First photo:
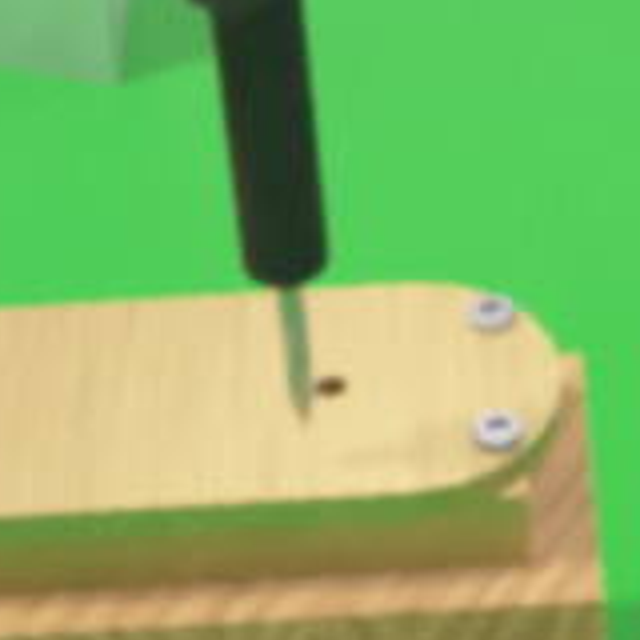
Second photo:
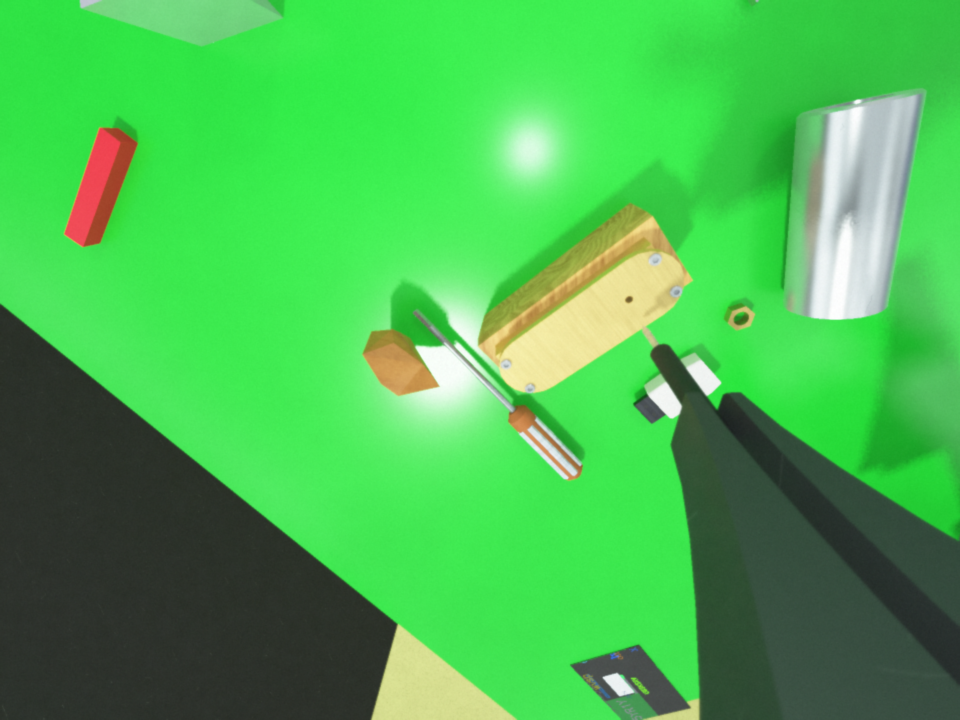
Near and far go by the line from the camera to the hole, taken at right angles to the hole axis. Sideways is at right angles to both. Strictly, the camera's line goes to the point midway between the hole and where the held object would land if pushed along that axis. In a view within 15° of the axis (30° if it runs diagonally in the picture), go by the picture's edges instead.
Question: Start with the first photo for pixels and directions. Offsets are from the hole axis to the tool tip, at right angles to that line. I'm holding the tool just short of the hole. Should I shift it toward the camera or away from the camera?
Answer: I should shift it away from the camera.
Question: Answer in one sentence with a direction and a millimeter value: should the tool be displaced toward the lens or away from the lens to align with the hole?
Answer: It should be displaced 9 mm away from the lens.
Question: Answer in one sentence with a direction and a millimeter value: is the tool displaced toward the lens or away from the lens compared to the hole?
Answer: It is displaced 9 mm toward the lens.
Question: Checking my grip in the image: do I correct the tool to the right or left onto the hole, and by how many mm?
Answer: Right, 2 mm
